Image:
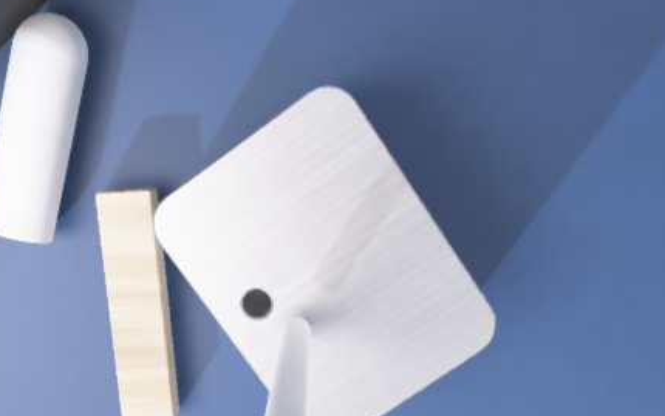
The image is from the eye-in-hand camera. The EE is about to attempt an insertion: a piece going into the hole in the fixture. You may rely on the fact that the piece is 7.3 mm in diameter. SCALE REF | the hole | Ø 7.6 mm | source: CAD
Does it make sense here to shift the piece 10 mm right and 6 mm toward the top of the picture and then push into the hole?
No. That move goes the wrong way. Shift the piece 10 mm left and 6 mm toward the top of the picture. Then guide it straight in.
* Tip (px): [295, 331]
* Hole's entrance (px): [256, 304]
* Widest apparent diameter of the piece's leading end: 29 px
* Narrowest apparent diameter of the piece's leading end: 28 px
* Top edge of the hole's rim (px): [256, 289]
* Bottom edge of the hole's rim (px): [257, 318]
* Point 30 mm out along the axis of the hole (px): [248, 328]
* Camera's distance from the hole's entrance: 25.4 cm
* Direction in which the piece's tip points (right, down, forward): [0.00, -0.28, 0.96]

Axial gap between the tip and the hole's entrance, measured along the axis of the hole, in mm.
Unclear when looking along the axis: roughly 0 to 23 mm. A side view would help.
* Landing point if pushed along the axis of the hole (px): [296, 325]
